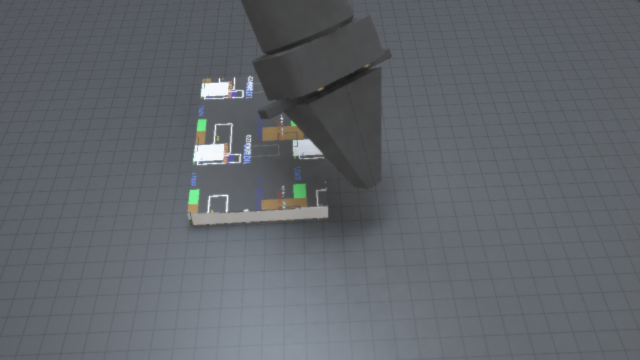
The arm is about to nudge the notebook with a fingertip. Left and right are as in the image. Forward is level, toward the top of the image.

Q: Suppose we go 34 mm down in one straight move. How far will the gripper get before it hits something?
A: About 22 mm
